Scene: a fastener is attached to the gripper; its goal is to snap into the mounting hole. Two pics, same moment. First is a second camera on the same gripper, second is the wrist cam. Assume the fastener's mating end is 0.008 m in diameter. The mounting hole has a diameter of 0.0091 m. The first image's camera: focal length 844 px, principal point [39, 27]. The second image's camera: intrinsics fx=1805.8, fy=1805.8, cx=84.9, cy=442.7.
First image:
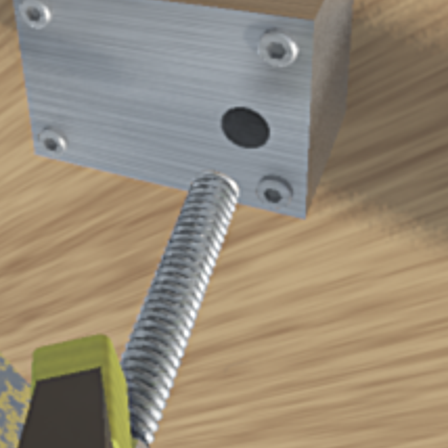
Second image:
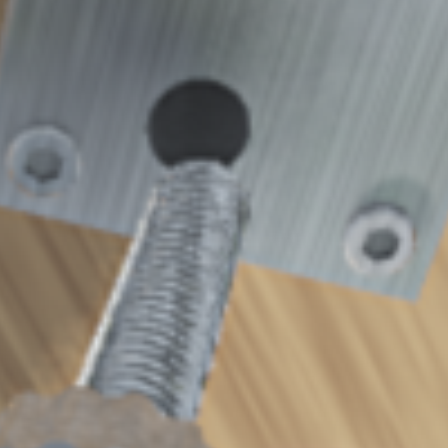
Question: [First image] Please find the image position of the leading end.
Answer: [216, 185]

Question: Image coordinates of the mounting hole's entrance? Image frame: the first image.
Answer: [245, 128]

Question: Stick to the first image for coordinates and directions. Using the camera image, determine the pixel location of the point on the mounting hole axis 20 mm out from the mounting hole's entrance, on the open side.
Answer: [208, 195]

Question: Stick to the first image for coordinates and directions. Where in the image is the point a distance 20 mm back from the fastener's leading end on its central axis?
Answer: [179, 283]

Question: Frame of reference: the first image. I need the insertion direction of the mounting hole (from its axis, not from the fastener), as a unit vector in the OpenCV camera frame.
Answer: [0.48, -0.46, 0.75]

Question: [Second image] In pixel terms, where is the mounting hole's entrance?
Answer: [198, 128]

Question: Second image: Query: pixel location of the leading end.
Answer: [201, 205]

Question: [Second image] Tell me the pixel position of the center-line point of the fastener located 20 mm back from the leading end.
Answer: [165, 316]

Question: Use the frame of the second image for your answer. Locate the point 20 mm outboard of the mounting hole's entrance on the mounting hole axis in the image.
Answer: [209, 221]

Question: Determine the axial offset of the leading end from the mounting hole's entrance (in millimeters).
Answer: 16.8

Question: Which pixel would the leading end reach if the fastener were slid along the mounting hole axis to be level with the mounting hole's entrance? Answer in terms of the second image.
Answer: [193, 129]

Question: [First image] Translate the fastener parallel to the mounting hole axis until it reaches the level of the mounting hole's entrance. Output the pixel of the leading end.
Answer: [245, 130]

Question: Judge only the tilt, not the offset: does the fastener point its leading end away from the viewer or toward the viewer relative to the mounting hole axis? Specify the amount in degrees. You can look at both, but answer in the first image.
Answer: 8 degrees toward

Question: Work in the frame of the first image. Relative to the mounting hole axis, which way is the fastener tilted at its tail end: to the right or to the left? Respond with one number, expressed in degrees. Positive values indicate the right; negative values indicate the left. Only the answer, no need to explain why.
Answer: 6

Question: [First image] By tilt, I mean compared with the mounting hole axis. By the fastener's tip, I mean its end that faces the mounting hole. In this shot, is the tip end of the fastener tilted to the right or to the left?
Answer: It's tilted to the left.

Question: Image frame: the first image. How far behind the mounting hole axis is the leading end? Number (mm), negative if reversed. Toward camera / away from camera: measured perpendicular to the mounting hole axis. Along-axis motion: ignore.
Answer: 0.3
